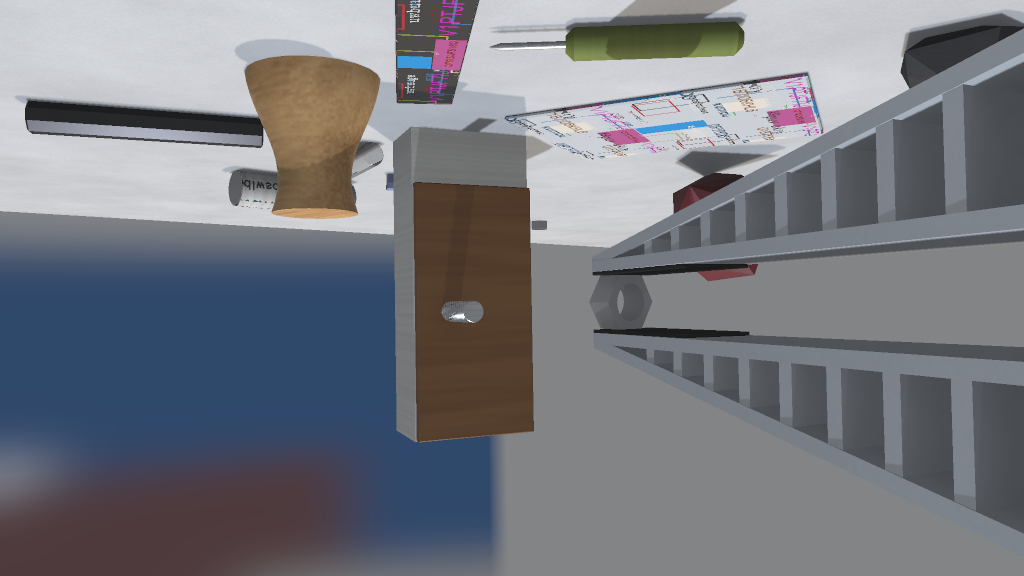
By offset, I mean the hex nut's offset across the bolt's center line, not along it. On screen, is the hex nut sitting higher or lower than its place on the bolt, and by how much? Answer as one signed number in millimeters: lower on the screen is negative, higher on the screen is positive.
+2.8 mm
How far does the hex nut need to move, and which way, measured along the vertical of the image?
2.8 mm toward the bottom
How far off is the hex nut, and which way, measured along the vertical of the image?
2.8 mm toward the top
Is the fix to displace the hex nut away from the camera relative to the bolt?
No
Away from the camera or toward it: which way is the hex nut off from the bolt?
away
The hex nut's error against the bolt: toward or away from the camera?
Away
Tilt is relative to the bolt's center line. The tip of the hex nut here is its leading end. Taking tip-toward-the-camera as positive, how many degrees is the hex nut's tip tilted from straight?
12.9 degrees
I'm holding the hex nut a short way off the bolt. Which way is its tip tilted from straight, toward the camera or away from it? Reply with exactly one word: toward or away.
toward
